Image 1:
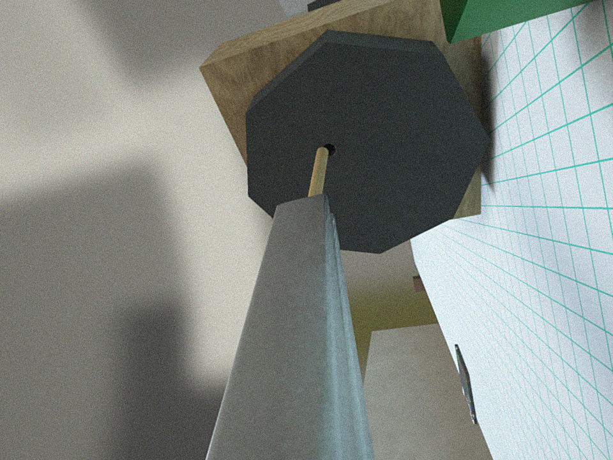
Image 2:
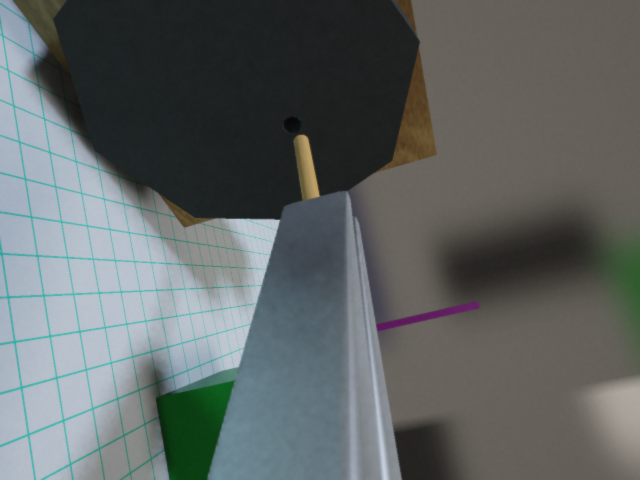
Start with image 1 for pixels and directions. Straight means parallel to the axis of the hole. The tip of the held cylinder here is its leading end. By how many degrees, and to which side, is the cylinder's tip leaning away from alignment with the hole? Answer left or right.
4 degrees, right
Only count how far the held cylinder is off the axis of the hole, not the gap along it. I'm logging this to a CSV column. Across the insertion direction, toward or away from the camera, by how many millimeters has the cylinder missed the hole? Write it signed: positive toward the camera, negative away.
2
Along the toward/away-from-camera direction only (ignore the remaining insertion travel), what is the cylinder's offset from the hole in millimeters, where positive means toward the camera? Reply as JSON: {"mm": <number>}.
{"mm": 2}
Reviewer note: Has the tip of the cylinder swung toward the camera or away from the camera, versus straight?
The tip has swung 3° toward the camera.
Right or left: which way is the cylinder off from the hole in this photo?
It's off to the left.
